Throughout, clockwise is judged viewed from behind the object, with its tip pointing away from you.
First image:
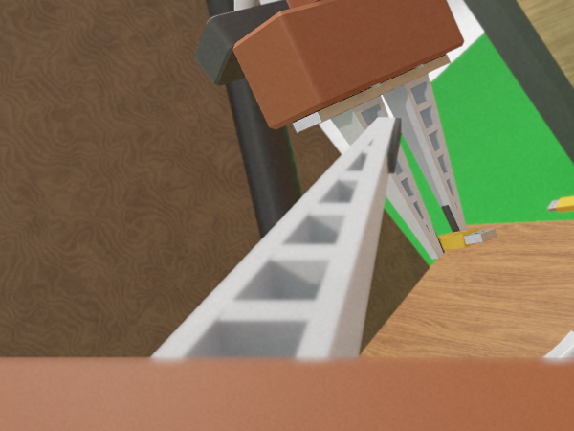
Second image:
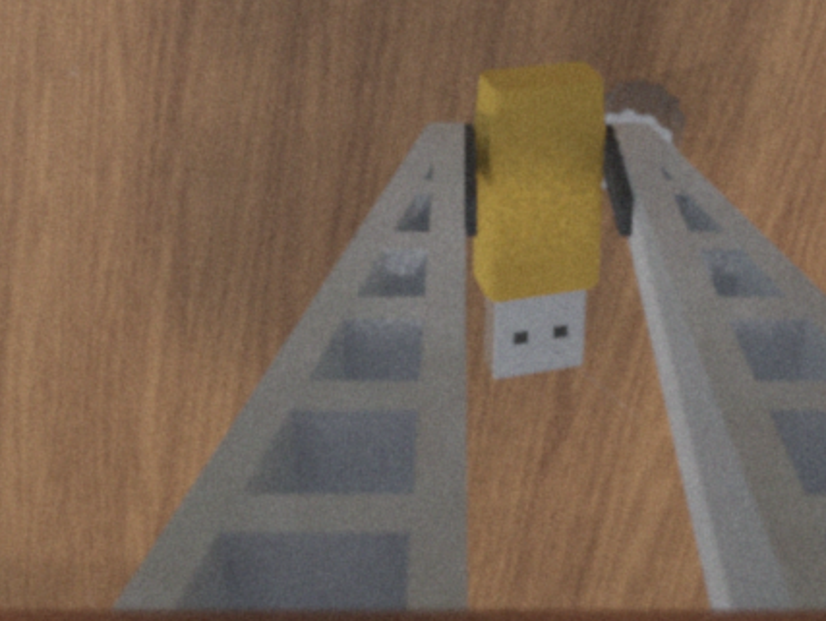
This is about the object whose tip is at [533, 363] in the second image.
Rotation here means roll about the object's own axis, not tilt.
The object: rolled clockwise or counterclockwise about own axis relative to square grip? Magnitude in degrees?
15° counterclockwise

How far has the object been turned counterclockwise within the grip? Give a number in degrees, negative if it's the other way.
15

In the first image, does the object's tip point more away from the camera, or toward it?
Toward
